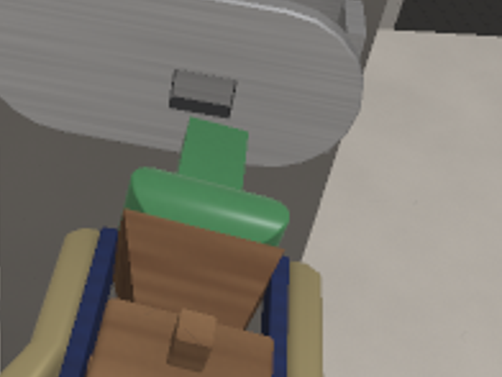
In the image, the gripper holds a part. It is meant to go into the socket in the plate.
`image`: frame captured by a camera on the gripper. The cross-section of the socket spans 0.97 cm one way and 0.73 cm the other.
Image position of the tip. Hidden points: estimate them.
[214, 139]
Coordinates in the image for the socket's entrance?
[202, 94]
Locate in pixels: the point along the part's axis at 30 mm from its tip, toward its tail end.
[188, 297]
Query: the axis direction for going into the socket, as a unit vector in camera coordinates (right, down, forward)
[0.12, -0.60, 0.79]
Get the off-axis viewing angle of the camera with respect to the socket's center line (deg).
36°
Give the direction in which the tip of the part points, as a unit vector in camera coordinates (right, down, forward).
[0.13, -0.61, 0.78]
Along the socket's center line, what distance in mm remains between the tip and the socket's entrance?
9.7 mm
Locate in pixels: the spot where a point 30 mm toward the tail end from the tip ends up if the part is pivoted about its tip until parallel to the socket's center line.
[190, 296]
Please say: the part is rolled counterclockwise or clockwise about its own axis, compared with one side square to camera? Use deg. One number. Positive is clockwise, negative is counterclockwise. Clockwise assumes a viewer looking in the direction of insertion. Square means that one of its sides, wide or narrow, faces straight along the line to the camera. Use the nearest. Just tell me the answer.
7
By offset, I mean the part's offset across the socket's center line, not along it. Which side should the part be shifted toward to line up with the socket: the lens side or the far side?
the lens side
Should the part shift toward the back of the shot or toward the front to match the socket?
Toward the front
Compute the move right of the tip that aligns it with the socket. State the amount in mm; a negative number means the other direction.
-3.0
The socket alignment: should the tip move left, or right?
Left
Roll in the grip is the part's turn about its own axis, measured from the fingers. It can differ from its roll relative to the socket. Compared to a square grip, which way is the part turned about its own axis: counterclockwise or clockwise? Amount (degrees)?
Clockwise, 7°
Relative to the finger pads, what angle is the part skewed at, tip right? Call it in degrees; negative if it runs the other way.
0
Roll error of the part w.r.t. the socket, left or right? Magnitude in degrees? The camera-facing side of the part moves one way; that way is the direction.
Right, 5°
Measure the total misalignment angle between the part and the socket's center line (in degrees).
1°
